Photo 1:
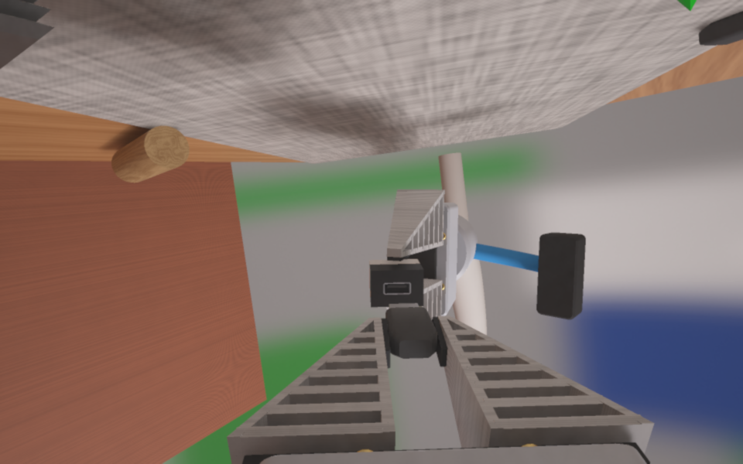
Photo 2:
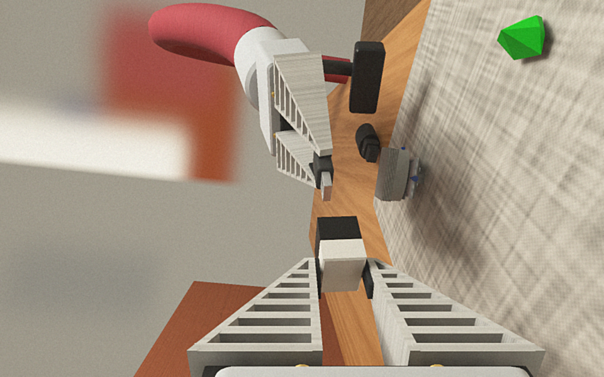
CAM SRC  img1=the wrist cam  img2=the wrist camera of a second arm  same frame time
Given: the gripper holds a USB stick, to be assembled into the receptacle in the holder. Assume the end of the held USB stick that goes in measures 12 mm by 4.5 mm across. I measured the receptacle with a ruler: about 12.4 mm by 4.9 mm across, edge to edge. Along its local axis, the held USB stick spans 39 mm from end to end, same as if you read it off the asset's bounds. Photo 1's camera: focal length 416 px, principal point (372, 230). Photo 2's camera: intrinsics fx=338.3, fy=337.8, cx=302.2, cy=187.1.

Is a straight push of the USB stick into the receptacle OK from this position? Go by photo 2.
Yes. It's lined up and straight, so slide it straight in.

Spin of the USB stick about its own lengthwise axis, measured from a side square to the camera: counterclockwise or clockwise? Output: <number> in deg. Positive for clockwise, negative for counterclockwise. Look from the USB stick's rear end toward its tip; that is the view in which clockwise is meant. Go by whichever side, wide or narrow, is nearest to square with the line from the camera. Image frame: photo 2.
-11
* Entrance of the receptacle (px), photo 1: (397, 288)
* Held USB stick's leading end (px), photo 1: (403, 308)
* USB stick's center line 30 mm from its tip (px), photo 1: (412, 337)
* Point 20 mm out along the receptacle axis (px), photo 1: (401, 301)
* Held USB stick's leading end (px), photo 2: (327, 193)
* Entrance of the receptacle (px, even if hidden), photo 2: (334, 234)
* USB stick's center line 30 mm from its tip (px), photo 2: (321, 160)
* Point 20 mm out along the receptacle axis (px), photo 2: (329, 205)
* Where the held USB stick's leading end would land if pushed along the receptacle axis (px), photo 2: (334, 234)
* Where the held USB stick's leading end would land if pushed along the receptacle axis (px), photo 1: (397, 288)
